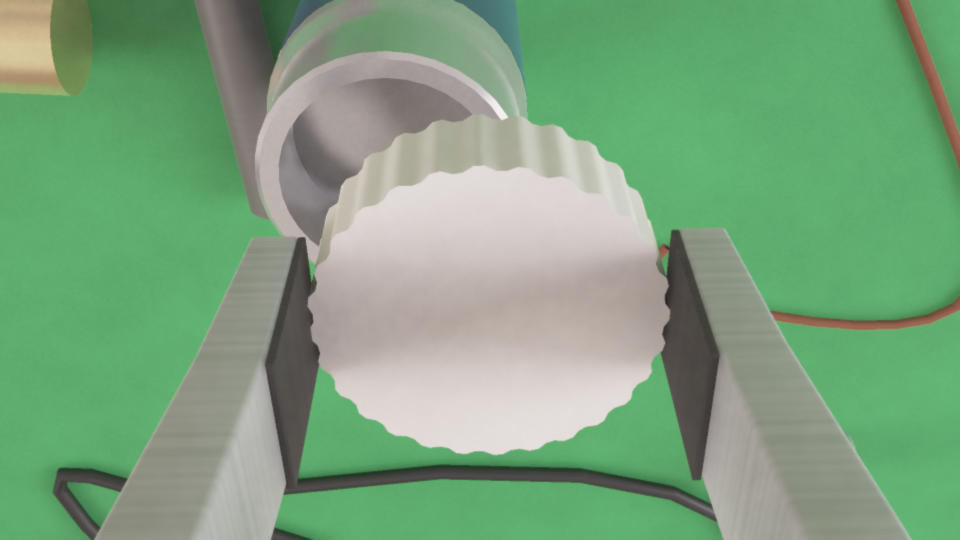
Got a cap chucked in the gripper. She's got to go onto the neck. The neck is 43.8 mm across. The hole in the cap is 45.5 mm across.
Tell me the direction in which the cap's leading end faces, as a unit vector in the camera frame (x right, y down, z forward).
[-0.02, -0.57, 0.82]

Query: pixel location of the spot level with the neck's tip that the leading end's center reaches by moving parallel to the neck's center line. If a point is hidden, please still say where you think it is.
(485, 198)

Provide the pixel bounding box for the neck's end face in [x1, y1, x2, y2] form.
[260, 59, 519, 286]

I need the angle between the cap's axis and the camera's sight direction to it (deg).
34°

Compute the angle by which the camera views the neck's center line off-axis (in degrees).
30°

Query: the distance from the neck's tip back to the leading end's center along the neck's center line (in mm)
19.7 mm

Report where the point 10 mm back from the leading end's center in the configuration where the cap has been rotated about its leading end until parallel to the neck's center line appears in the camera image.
(488, 305)

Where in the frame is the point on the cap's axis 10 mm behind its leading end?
(488, 305)

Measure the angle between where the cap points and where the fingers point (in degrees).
0°

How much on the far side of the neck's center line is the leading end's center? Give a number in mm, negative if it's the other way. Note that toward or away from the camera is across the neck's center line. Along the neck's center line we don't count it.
2.3

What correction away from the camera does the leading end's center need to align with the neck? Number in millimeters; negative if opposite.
-2.3

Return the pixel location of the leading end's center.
(487, 265)

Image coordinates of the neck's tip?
(390, 181)

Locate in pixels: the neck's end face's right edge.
(518, 187)

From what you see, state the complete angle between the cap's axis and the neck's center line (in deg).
0°
